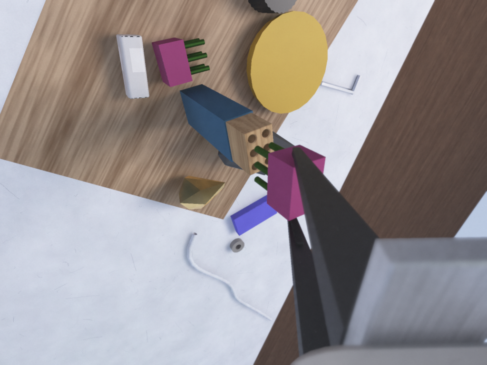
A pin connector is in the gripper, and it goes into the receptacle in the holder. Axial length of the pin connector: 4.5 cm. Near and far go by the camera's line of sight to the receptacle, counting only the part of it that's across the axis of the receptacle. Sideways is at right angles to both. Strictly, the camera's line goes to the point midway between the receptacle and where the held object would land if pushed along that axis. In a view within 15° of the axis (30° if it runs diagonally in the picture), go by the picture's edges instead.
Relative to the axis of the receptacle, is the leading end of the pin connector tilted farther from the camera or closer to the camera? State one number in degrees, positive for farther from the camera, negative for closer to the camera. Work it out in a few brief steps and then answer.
Leading end at (263, 162)
30 mm back along its center line: (290, 179)
If it were straight, that would be at (289, 181)
The difference has a component of 0.1 px farther from the camera
At about 1.03 px/mm, that's 0.1 / 1.03 = 0.1 mm
Its rear end leans asin(0.1 / 30) = 0° that way
Answer: 0
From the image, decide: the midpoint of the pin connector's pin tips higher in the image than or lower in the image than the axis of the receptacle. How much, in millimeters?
lower, 5.7 mm
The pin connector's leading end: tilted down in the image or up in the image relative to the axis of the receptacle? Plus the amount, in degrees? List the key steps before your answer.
Leading end at (263, 162)
30 mm back along its center line: (290, 179)
If it were straight, that would be at (289, 181)
The difference has a component of 2.5 px up in the image
At about 1.57 px/mm, that's 2.5 / 1.57 = 1.6 mm
Its rear end leans asin(1.6 / 30) = 3° that way, so its leading end points down in the image
Answer: down, 3°
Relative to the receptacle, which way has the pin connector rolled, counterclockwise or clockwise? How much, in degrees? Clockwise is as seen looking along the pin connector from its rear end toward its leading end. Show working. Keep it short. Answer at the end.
Across its leading end, its midline runs from (263, 178) to (264, 144)
Matched to the receptacle, that would run from (265, 178) to (261, 145)
So it's rolled about 9° clockwise
Answer: clockwise, 9°
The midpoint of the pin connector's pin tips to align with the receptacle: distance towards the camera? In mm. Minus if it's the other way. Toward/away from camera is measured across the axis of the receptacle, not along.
-1.7
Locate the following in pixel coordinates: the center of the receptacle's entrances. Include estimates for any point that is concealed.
(260, 150)
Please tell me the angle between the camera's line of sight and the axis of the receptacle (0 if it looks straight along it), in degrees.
41°
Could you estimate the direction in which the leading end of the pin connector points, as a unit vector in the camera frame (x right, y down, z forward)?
[-0.52, -0.42, 0.74]
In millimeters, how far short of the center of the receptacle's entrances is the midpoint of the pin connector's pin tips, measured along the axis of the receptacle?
12.3 mm
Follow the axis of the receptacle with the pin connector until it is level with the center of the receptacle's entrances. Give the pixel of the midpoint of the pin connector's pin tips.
(255, 155)
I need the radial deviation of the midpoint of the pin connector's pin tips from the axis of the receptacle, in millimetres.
5.9 mm
